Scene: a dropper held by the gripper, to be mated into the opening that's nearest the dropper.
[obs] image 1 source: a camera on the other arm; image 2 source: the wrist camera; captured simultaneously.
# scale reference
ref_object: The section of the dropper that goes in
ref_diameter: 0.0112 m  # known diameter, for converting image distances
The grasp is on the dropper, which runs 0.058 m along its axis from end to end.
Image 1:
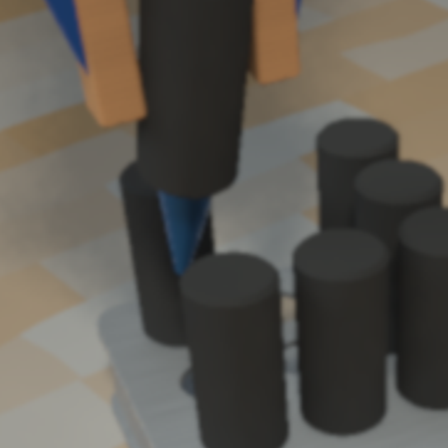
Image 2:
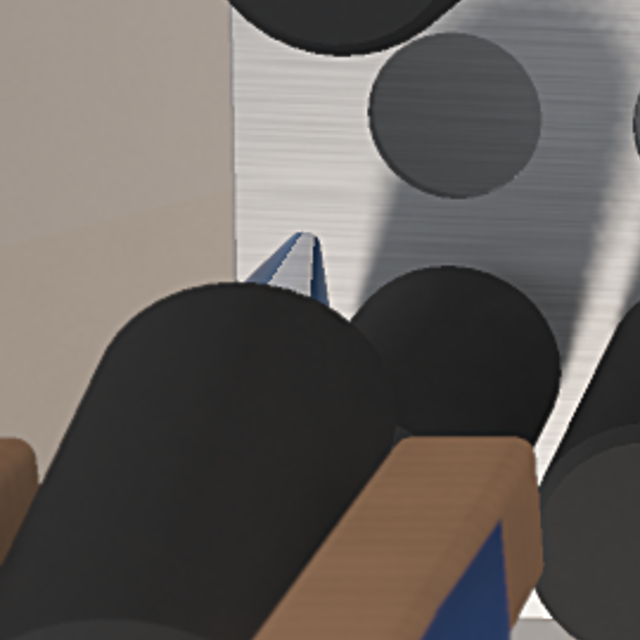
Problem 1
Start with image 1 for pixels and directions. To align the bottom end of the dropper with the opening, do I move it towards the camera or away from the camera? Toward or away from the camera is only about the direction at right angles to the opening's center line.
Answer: away
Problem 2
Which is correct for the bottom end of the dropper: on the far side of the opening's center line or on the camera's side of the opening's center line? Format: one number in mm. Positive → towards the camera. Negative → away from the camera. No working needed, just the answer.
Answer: +4
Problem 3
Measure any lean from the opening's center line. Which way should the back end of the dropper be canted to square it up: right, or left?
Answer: It should be canted left.
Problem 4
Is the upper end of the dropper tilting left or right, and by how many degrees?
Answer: Right, 8 degrees
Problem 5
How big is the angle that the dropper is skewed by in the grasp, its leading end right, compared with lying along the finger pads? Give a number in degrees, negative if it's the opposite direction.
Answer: -9
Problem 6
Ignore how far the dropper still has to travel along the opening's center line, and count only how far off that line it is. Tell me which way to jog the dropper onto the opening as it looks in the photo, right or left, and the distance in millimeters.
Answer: Right, 3 millimeters
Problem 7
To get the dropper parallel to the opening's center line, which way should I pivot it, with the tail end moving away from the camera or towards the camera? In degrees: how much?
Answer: 8° away
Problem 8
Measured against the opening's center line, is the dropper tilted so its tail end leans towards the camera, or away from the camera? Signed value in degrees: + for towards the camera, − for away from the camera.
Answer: +8
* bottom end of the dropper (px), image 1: (181, 271)
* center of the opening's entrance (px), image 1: (212, 379)
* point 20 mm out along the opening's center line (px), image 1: (202, 295)
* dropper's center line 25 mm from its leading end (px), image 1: (188, 154)
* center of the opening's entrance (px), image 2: (454, 116)
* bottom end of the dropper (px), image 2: (304, 246)
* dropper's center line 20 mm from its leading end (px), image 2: (252, 390)
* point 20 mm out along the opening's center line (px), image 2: (394, 178)
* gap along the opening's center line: 28 mm
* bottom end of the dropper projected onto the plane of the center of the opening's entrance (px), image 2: (400, 149)
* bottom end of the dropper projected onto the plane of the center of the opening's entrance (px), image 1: (197, 392)
